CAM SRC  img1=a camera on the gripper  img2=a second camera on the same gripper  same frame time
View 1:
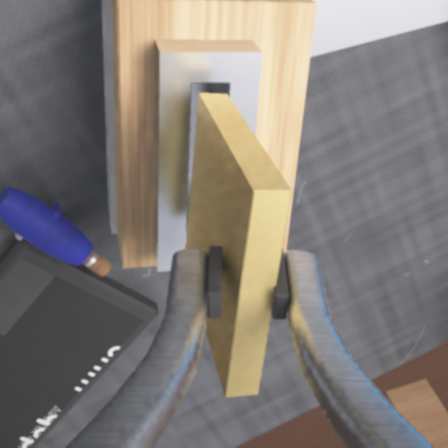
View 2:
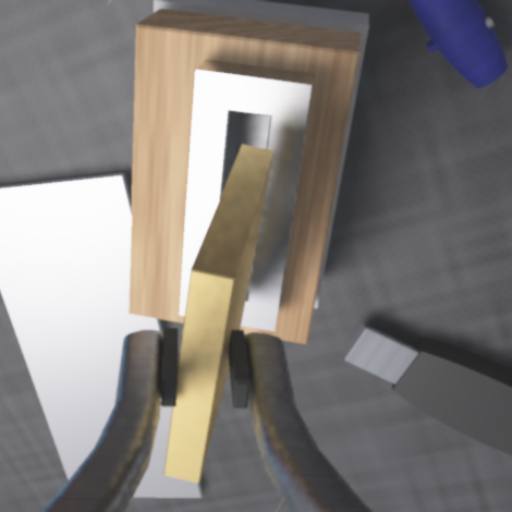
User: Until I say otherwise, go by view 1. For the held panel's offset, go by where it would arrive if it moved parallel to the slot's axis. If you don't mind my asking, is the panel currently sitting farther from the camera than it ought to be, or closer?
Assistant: closer
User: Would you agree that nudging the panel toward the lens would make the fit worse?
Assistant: Yes
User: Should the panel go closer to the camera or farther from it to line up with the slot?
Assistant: Farther
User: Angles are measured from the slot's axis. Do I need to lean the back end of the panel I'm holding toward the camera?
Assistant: No.
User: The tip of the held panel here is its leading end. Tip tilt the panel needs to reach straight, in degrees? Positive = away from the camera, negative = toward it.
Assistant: -2°
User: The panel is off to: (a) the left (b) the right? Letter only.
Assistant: a
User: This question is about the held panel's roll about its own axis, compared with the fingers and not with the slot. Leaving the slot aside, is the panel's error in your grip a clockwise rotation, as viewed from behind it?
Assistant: Yes
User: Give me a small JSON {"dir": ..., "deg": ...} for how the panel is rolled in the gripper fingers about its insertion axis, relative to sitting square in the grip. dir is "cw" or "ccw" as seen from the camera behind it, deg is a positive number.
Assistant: {"dir": "cw", "deg": 4}
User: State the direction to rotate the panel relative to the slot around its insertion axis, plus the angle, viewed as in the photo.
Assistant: counterclockwise, 3°
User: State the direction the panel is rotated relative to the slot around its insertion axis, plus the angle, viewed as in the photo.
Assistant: clockwise, 3°
